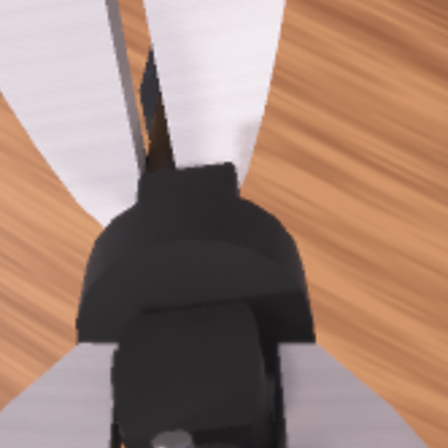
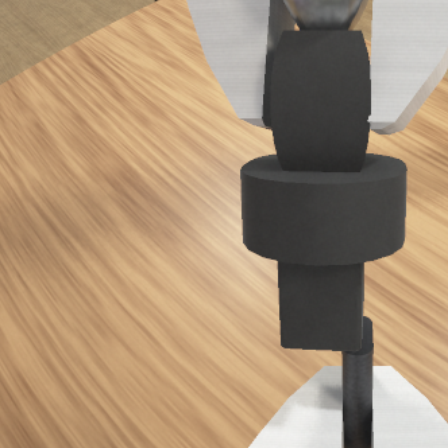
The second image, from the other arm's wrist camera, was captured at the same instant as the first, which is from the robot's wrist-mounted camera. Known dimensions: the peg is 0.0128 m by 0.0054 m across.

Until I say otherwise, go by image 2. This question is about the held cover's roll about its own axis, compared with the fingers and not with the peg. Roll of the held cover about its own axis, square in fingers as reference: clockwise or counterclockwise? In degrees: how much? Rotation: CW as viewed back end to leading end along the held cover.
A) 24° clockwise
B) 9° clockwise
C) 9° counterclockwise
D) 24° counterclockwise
C
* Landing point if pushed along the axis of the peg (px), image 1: (198, 223)
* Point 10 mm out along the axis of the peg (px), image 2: (357, 285)
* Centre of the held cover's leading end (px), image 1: (198, 234)
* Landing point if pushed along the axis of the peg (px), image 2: (326, 339)

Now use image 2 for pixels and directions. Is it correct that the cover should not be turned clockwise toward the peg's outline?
Yes

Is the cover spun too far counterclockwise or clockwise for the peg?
Clockwise
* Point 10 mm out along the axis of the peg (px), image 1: (158, 273)

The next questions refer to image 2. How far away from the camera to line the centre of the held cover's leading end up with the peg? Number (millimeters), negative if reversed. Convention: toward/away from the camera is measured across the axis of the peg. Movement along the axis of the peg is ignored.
1.6
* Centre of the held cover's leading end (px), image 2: (326, 322)
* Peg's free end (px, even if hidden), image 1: (161, 242)

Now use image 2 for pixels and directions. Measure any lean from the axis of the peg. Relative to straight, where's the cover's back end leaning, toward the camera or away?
It's leaning away from the camera.

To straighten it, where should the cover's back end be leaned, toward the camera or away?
It should be leaned toward the camera.
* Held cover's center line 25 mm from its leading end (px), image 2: (325, 179)
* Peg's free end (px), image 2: (357, 334)
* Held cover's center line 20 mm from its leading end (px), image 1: (198, 318)
